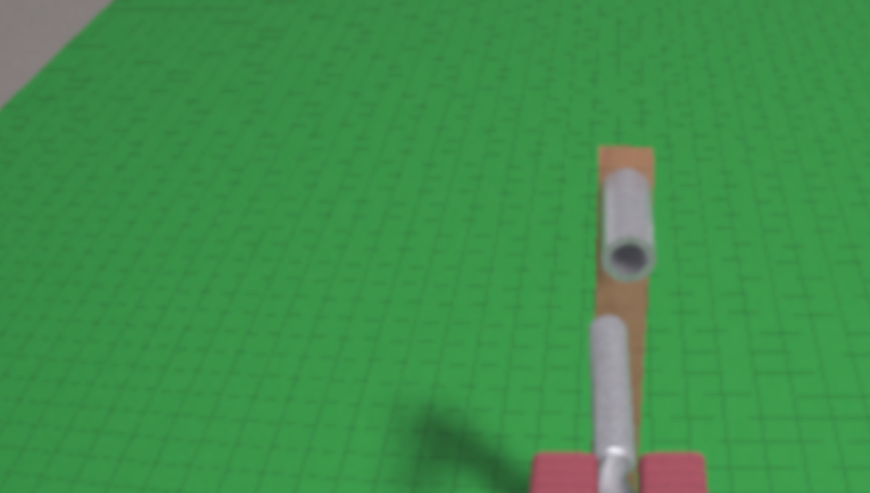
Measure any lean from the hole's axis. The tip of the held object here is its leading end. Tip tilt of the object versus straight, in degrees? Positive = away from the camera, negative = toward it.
-3°

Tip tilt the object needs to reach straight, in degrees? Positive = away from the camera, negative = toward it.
+3°

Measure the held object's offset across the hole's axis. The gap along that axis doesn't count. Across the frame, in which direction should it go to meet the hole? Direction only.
right

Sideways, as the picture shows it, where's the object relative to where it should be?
Too far left
